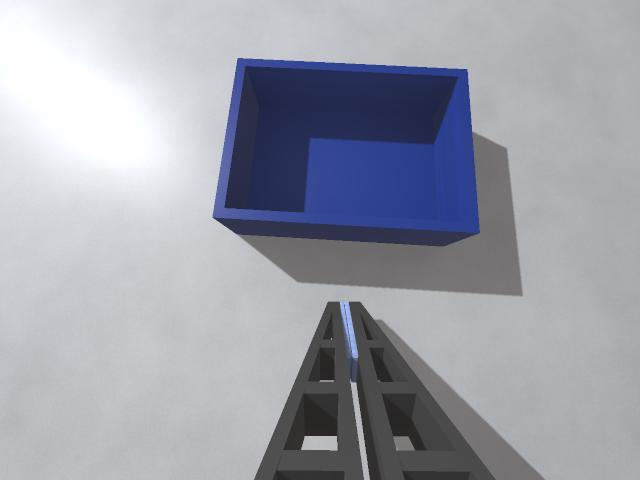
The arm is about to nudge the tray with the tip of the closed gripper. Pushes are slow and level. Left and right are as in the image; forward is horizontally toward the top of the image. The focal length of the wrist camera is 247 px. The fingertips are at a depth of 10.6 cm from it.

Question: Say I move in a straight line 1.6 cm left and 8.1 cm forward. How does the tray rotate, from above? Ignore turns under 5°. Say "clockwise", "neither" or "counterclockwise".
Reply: clockwise
